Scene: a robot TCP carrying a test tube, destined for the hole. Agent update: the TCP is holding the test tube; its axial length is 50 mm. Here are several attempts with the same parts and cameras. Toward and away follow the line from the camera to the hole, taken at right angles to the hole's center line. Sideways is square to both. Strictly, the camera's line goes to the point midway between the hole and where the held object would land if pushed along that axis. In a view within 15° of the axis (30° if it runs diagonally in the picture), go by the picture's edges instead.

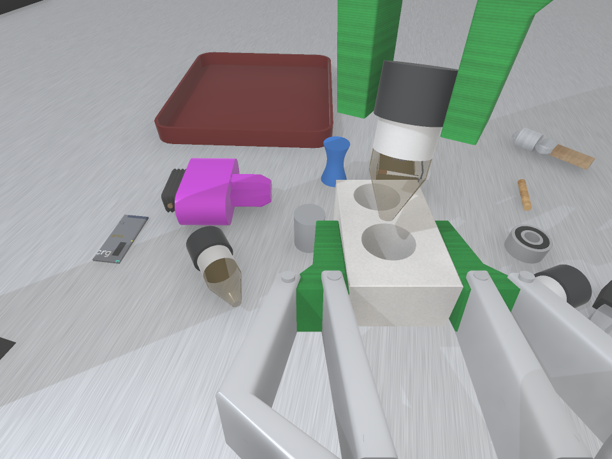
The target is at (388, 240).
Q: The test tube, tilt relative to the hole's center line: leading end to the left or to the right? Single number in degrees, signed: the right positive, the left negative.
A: -2
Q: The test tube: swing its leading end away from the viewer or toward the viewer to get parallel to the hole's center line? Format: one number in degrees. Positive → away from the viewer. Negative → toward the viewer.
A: 14
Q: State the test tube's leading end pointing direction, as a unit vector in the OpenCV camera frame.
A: [-0.11, 0.87, 0.48]

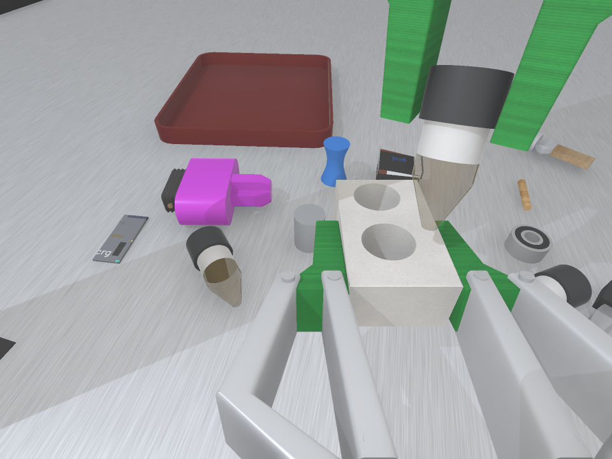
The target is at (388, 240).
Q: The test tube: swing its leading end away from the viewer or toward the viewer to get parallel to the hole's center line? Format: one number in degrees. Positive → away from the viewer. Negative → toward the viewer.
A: 21
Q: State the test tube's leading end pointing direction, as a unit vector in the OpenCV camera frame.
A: [-0.12, 0.92, 0.36]

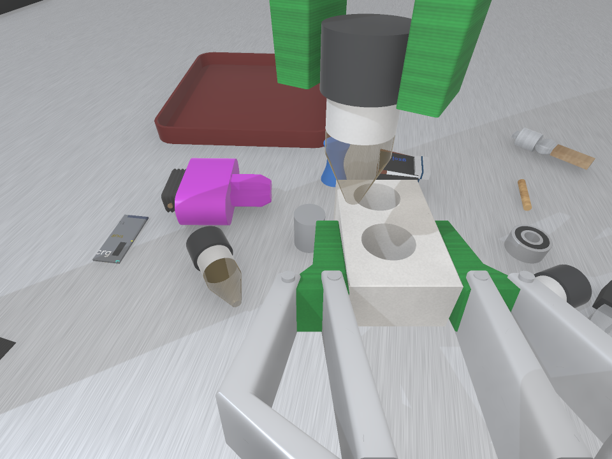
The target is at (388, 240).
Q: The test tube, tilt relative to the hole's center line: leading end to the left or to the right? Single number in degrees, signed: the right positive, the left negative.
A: 0
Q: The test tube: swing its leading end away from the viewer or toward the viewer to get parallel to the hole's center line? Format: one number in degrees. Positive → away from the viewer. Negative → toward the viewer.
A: 0
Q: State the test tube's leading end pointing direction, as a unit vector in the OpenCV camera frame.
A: [0.00, 0.75, 0.66]

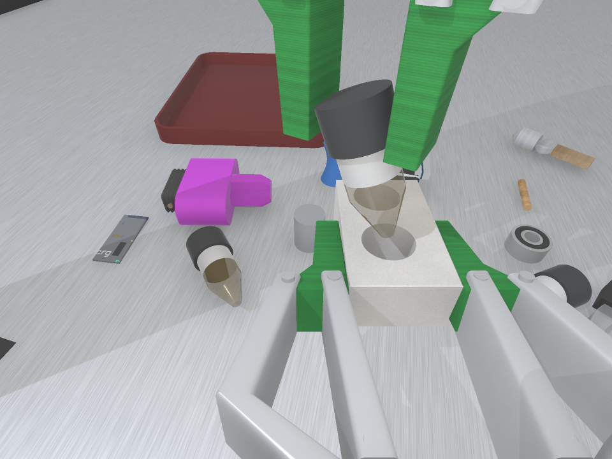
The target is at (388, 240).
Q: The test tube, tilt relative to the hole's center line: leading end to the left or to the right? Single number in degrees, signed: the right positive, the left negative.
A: 21
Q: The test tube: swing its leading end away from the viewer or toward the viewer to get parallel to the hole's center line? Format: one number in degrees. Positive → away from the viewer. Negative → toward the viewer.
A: 4
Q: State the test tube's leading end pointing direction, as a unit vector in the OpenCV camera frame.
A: [0.32, 0.81, 0.49]

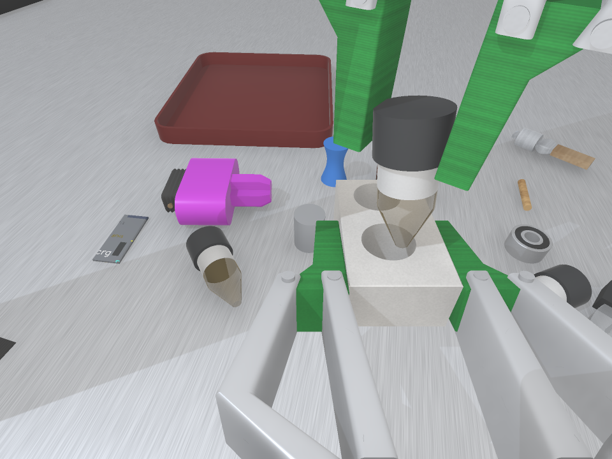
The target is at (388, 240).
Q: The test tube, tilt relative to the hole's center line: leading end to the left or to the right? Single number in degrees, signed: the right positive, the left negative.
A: 7
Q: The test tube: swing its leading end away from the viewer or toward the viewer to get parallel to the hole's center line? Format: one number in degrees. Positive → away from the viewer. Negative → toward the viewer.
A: 4
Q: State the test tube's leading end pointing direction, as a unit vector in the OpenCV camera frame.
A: [0.09, 0.82, 0.57]

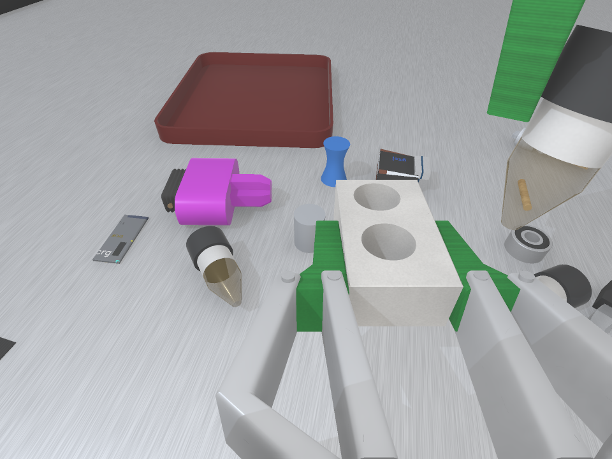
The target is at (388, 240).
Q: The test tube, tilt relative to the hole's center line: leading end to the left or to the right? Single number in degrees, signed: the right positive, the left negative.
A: -8
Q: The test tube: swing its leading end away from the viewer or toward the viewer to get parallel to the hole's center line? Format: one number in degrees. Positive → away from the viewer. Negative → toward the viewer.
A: 9
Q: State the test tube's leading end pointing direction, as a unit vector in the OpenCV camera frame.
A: [-0.19, 0.78, 0.59]

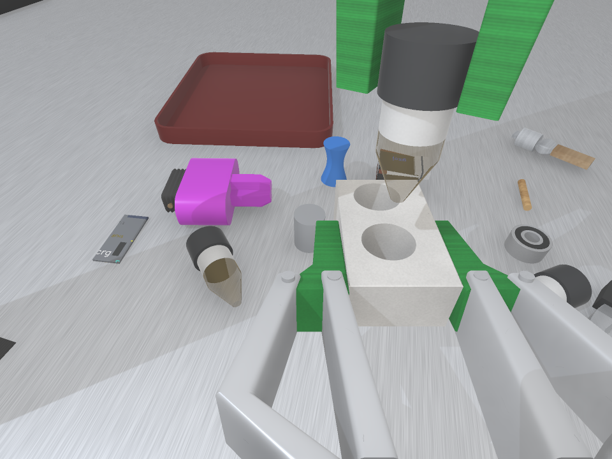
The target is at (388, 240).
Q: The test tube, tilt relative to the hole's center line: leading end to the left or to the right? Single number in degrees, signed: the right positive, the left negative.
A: 0
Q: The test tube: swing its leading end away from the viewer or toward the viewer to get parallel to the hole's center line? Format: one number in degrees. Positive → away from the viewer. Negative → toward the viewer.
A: 0
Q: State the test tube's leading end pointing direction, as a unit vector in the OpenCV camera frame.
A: [0.00, 0.75, 0.66]

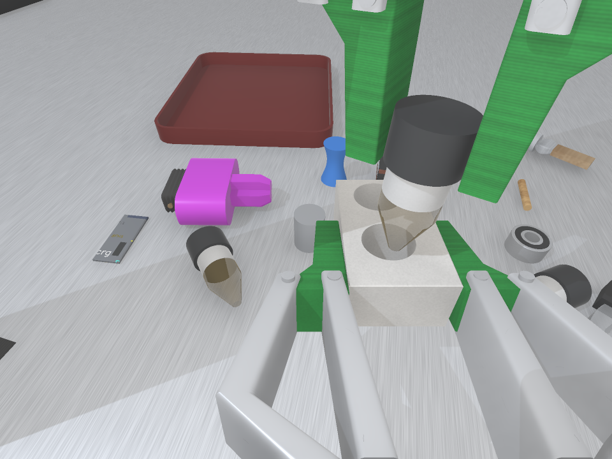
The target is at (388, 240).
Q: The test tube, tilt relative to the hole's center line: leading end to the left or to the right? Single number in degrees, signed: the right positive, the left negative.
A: -4
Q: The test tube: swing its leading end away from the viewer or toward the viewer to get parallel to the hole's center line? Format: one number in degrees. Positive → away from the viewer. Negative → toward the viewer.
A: -1
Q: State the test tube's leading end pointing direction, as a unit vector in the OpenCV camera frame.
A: [-0.06, 0.72, 0.69]
